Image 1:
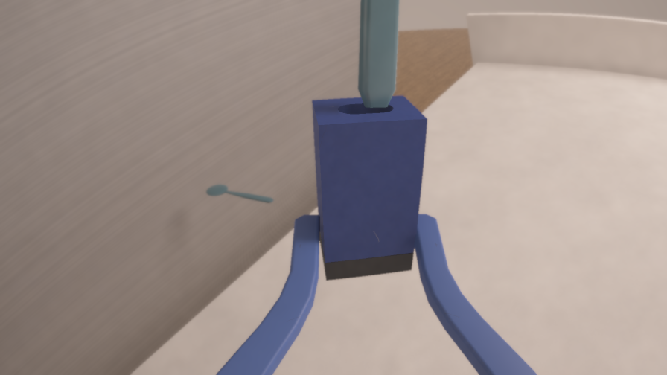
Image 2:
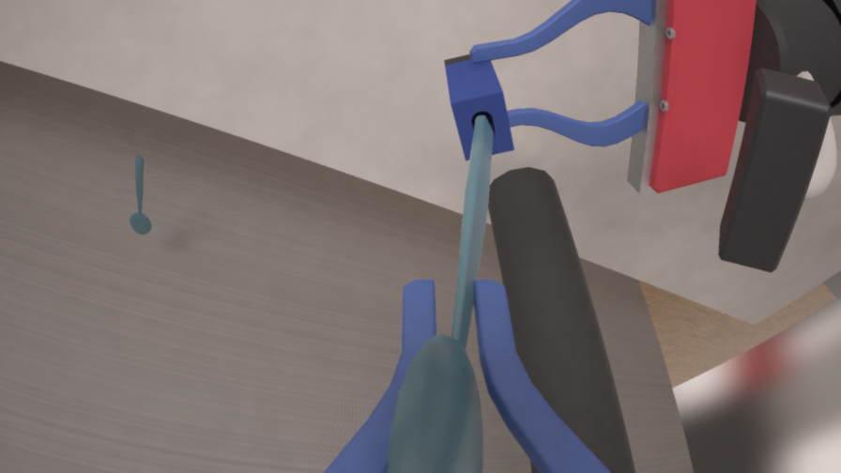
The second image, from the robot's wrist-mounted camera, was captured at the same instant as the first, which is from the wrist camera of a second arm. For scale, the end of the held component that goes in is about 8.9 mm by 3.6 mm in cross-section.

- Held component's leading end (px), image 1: (376, 106)
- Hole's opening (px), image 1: (365, 108)
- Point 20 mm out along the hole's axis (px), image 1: (365, 19)
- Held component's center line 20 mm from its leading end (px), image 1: (379, 17)
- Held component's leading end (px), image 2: (485, 122)
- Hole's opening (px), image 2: (483, 127)
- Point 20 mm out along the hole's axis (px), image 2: (491, 158)
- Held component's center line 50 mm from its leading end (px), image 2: (475, 209)
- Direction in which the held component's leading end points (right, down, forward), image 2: [0.16, -0.63, 0.76]
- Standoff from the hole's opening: 0.5 mm
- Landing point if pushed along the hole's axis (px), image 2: (484, 121)
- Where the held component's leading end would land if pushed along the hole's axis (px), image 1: (376, 108)
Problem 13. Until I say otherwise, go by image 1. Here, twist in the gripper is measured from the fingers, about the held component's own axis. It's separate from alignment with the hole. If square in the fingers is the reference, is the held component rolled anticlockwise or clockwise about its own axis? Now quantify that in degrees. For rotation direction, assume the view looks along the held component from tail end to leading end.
Anticlockwise, 30 degrees
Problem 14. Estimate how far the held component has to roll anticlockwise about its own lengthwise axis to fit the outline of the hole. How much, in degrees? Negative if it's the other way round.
-13
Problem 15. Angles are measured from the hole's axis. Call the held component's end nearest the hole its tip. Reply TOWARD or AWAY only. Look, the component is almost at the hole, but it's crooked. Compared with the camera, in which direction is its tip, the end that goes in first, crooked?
TOWARD
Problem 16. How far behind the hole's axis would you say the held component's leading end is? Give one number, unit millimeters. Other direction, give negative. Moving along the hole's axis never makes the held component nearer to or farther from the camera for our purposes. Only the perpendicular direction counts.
-0.3
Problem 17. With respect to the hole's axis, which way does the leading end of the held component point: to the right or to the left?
Left
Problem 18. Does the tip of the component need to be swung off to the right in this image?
Yes.
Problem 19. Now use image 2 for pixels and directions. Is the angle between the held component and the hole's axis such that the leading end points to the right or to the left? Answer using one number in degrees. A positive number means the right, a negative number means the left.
+9
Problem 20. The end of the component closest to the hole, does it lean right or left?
It leans right.
